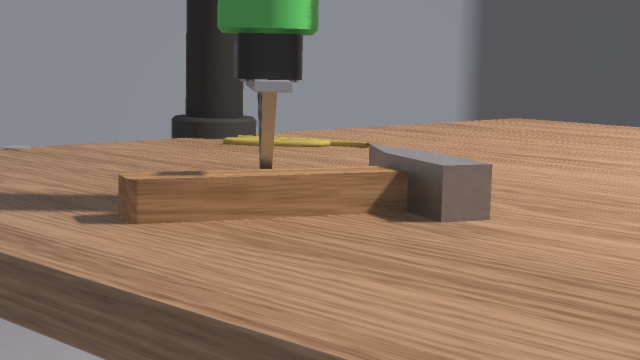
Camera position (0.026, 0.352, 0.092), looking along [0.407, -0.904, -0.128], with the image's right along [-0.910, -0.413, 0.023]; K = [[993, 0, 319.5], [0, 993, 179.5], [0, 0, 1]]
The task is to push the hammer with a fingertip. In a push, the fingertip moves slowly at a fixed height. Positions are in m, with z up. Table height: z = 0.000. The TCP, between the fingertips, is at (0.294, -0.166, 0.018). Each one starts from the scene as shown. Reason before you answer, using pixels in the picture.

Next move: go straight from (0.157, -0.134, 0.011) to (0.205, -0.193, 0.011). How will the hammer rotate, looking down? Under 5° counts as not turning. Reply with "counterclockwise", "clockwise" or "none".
Center of mass: (411, 182)
Path: (474, 214) to (422, 193)
Looking along the push, its line passes 0.001 m right of the center of mass.
That leaves almost no lever to turn it.
Answer: none

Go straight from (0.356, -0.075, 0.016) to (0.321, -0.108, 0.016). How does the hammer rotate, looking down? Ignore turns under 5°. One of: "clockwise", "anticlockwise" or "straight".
Center of mass: (411, 182)
Path: (83, 189) to (172, 187)
The line of the push goes through the center of mass.
That leaves almost no lever to turn it.
Answer: straight
